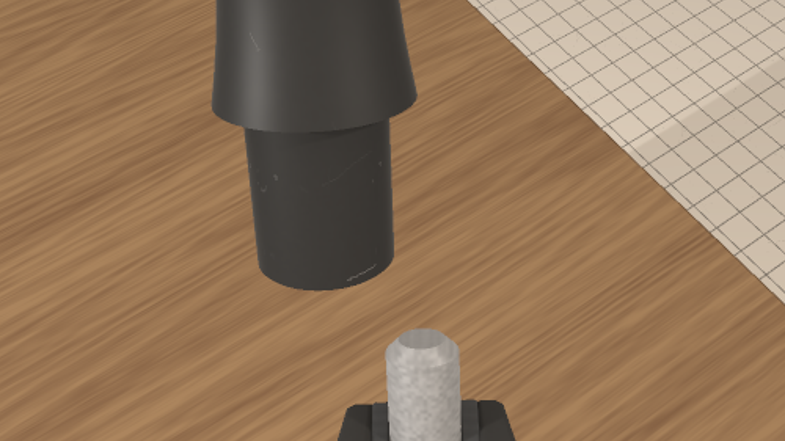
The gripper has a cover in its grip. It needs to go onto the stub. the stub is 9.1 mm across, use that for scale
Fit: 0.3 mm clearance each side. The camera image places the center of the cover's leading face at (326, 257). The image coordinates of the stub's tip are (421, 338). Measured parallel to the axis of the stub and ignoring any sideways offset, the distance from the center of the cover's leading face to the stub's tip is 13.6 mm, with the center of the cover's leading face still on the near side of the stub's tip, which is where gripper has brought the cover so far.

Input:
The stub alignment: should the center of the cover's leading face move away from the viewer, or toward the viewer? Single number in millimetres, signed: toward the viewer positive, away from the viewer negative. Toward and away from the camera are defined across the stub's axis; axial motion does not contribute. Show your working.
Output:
Leading end at (326, 257), stub at (421, 338)
Gap along the axis ≈ 13.6 mm
Pushed straight on, it lands at (334, 369)
Its miss has a component of 25.2 px toward the viewer
Scale that way ≈ 3.83 px/mm
Offset = 25.2 / 3.83 = 6.6 mm
=> -6.6

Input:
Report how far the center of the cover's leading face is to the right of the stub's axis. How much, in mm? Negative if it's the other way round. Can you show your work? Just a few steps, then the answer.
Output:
Leading end at (326, 257), stub at (421, 338)
Gap along the axis ≈ 13.6 mm
Pushed straight on, it lands at (334, 369)
Its miss has a component of 88.8 px to the left
Scale that way ≈ 8.46 px/mm
Offset = 88.8 / 8.46 = 10.5 mm
=> -10.5

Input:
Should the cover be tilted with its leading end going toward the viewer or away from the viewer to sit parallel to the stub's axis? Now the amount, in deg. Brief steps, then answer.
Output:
If it were straight, the cover would be seen about 70° from end-on
It's seen about 62° from end-on
Its rear end leans 70 - 62 = 8° toward the viewer, so its leading end points away from the viewer
=> Toward, 8°

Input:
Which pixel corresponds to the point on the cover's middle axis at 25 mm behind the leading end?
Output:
(311, 34)

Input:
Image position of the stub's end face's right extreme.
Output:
(445, 337)

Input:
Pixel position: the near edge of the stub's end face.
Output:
(423, 349)

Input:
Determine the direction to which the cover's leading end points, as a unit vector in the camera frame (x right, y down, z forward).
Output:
[0.02, 0.92, 0.40]

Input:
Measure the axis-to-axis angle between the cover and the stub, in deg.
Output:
8°
